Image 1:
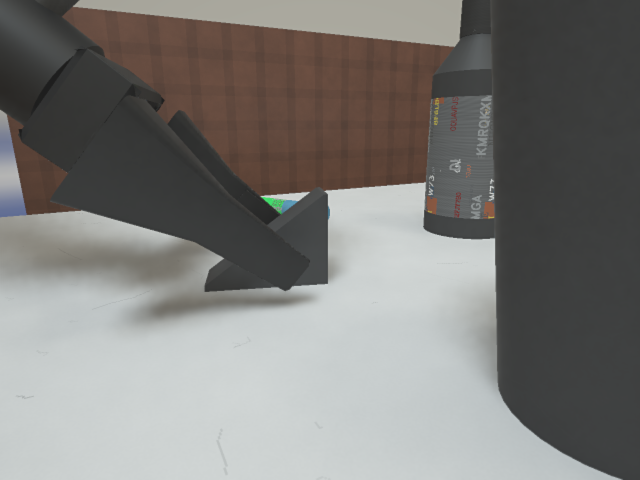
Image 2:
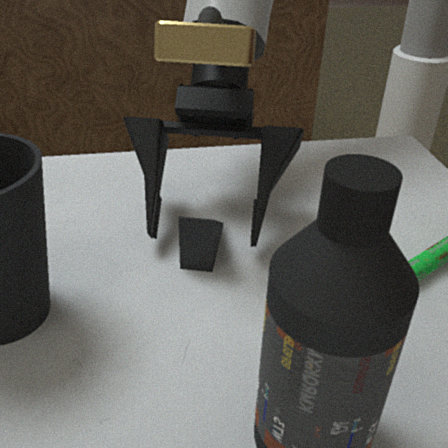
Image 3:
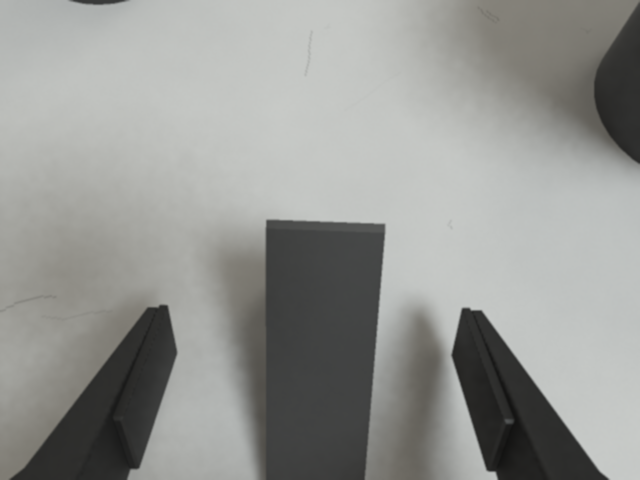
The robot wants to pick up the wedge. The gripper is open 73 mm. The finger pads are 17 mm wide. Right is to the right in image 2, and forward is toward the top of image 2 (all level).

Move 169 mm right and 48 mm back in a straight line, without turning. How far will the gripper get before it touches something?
About 24 mm
